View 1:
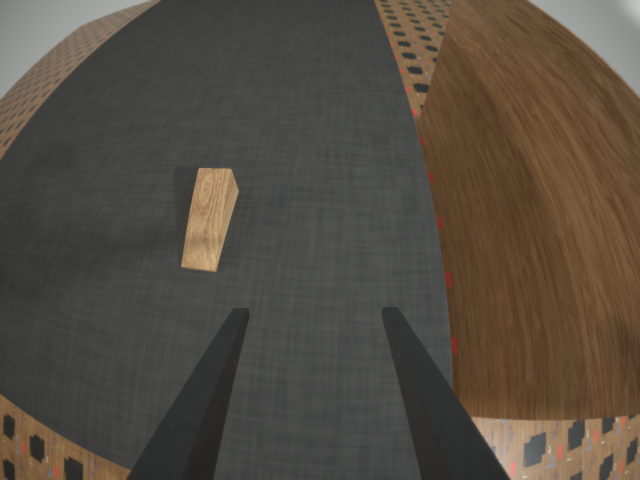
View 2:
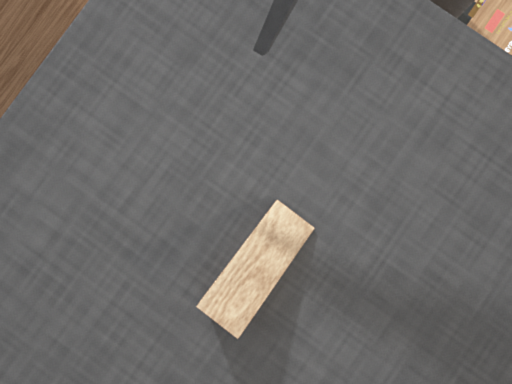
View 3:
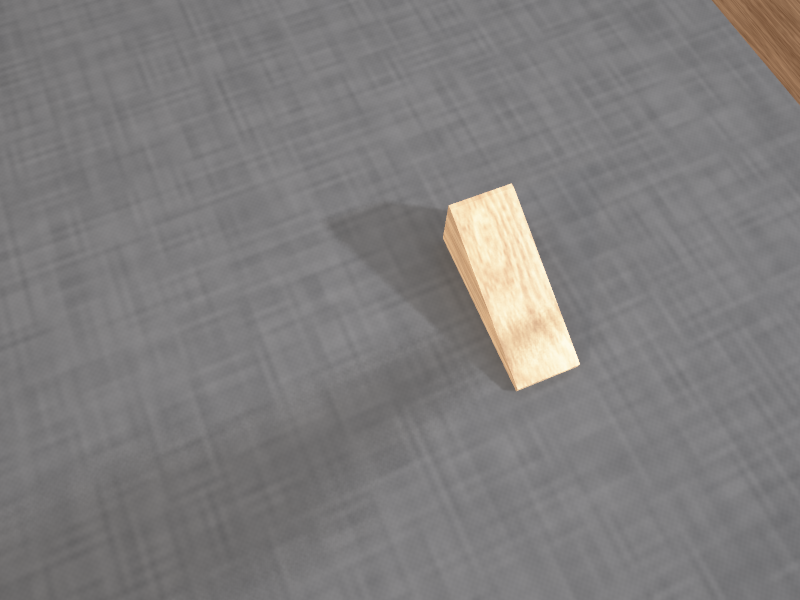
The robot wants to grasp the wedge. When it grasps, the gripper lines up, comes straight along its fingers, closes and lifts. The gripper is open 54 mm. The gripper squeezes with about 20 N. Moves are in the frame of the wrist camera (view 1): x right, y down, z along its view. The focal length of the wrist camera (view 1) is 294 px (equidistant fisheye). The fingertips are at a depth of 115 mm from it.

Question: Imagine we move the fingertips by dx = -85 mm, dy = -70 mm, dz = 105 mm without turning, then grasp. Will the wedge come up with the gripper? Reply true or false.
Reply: true

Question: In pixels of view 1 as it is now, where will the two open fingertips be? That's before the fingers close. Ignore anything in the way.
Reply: (180, 189) and (242, 186)

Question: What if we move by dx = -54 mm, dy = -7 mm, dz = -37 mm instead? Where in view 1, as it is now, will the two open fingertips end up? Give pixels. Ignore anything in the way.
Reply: (84, 302) and (220, 315)

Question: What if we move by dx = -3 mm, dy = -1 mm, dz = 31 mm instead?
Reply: (257, 295) and (364, 295)

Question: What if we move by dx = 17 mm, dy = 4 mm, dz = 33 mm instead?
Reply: (296, 304) and (399, 302)

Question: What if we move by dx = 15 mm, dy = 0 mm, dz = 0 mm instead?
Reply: (285, 312) and (416, 309)

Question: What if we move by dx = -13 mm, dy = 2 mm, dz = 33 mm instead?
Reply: (239, 299) and (343, 299)

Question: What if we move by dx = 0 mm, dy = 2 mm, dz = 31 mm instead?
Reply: (263, 300) and (369, 299)

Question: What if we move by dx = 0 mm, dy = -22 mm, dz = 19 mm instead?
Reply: (257, 256) and (374, 255)
